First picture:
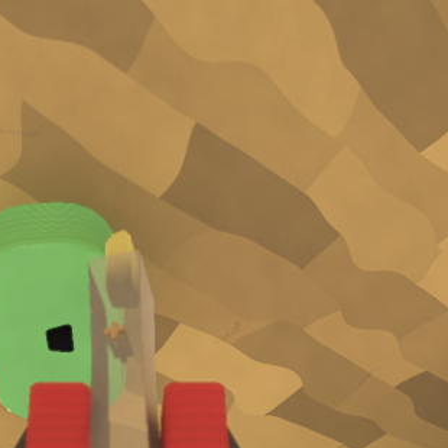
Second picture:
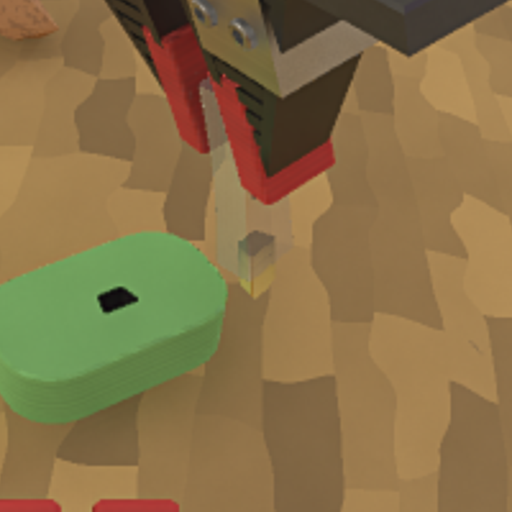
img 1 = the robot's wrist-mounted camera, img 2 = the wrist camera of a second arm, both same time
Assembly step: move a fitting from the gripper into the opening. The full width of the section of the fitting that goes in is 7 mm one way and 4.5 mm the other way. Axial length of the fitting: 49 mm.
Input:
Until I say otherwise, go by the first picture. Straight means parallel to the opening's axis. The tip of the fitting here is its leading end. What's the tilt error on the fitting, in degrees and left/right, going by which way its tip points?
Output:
5° right
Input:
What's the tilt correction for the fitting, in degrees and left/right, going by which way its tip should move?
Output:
5° left
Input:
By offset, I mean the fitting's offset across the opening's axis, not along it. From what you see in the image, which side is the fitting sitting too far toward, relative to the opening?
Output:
The right
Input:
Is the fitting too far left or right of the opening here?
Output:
right
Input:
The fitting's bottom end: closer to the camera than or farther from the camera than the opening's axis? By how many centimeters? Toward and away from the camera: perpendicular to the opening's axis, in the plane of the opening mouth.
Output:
2.38 cm closer
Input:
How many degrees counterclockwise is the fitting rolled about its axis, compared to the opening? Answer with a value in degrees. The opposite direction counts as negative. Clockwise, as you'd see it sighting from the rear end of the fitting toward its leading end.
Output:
13
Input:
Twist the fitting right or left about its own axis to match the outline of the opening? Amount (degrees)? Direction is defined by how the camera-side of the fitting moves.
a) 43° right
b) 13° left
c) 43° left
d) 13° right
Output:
d
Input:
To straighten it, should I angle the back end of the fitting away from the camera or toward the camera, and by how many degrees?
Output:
Toward the camera, 9 degrees
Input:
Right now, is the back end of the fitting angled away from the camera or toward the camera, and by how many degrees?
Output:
Away from the camera, 9 degrees
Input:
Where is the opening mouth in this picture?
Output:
(59,339)
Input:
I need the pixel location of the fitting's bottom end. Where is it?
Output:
(120,239)
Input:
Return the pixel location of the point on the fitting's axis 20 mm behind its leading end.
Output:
(123,329)
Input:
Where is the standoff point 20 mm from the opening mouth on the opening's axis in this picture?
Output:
(64,414)
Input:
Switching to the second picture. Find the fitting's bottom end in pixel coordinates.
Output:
(256,290)
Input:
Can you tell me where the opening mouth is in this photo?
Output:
(115,298)
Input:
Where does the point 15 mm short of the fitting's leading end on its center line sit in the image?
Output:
(254,234)
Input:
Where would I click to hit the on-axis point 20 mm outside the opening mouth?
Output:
(119,221)
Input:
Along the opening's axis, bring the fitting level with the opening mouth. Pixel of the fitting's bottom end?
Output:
(255,298)
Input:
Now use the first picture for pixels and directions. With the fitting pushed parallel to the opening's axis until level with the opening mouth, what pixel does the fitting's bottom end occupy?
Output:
(119,232)
